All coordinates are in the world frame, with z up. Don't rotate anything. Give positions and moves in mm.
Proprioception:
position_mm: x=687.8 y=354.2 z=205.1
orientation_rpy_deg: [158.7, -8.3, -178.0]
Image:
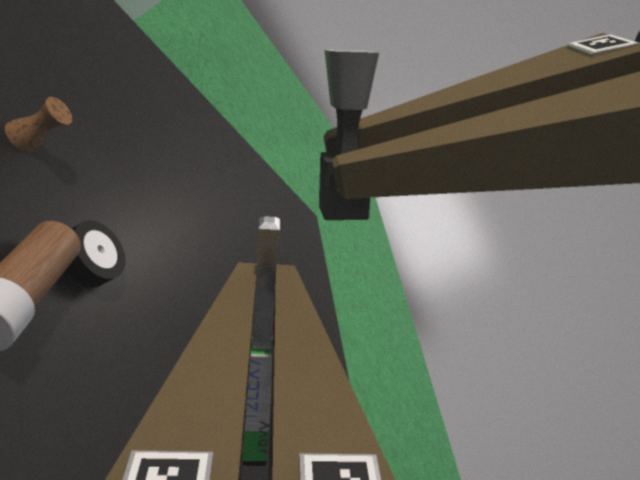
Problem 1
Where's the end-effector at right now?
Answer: x=687.8 y=354.2 z=205.1

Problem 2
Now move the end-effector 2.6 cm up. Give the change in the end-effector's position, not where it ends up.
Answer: x=0.0 y=0.0 z=26.0
